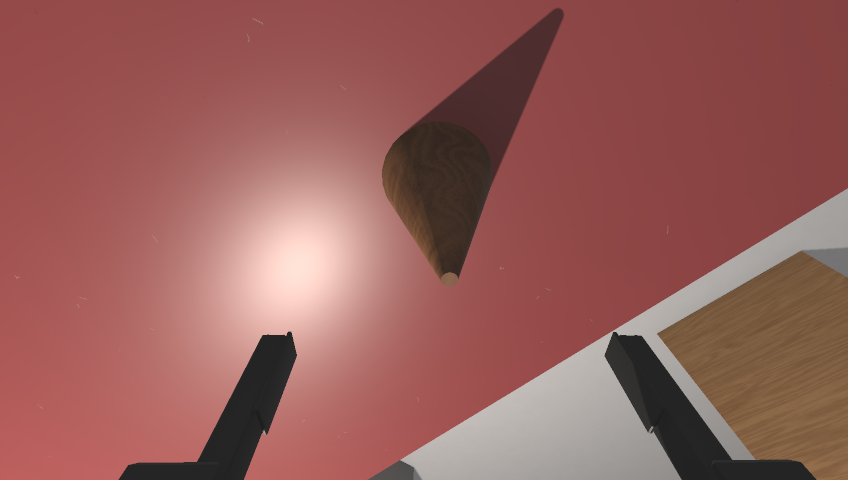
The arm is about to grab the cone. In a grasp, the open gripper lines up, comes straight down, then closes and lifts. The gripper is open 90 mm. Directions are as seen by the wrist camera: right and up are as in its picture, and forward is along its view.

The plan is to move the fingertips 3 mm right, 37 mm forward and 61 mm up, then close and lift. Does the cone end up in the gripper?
No

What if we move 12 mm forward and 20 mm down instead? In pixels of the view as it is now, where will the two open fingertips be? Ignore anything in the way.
(307, 394) and (589, 394)
